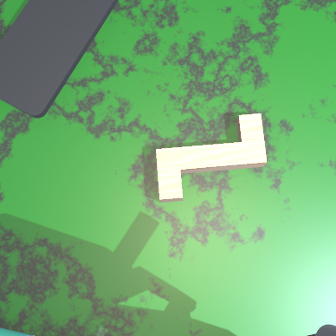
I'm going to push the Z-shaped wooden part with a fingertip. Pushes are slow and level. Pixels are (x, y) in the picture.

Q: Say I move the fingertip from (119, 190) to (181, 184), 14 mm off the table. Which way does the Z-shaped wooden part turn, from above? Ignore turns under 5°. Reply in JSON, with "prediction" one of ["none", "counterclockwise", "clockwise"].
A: {"prediction": "counterclockwise"}
